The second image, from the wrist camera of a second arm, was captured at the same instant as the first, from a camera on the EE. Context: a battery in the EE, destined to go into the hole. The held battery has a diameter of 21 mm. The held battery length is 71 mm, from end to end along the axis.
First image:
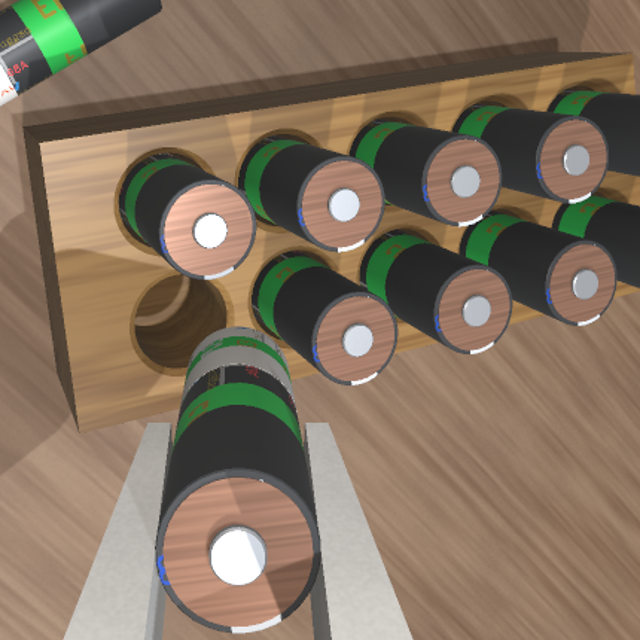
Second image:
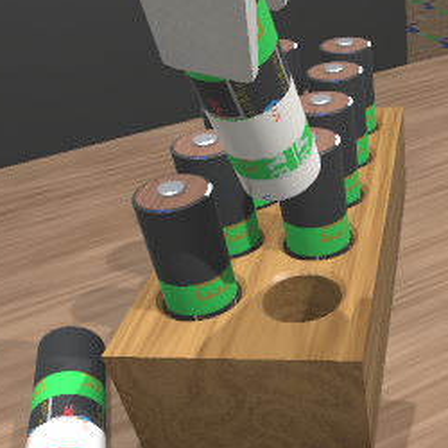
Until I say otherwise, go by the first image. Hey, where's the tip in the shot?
[238, 377]

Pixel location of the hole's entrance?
[183, 323]

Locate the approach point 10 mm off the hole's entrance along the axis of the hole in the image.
[194, 335]

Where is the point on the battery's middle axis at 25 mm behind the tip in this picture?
[238, 422]

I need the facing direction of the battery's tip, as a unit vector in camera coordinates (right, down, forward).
[0.00, -0.01, 1.00]

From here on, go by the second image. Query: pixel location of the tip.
[281, 171]

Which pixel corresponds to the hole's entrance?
[301, 293]

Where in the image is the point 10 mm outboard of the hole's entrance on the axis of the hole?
[296, 265]

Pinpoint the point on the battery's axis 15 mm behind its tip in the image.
[262, 126]

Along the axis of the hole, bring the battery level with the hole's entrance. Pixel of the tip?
[301, 291]

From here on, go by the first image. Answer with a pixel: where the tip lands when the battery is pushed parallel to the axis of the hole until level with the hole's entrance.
[187, 321]

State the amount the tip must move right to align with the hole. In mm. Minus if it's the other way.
-1.1

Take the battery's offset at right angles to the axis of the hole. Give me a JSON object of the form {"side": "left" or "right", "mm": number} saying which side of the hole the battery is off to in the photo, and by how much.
{"side": "right", "mm": 1.1}

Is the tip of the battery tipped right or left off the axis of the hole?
right

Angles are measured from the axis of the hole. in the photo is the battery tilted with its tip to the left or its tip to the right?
right

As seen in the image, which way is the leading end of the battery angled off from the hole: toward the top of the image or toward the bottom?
bottom

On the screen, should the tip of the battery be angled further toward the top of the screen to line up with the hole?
Yes
